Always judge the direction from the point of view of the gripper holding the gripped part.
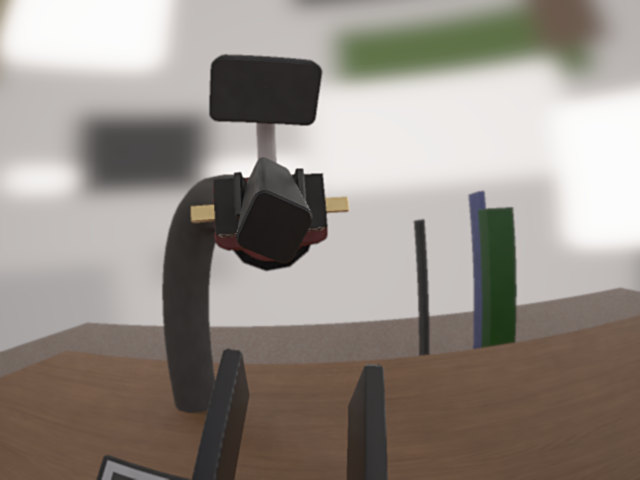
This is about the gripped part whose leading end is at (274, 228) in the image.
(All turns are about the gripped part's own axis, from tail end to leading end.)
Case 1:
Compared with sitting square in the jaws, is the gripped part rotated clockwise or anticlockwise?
anticlockwise

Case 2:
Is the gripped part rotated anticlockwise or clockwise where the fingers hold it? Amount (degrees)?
anticlockwise, 28.3 degrees
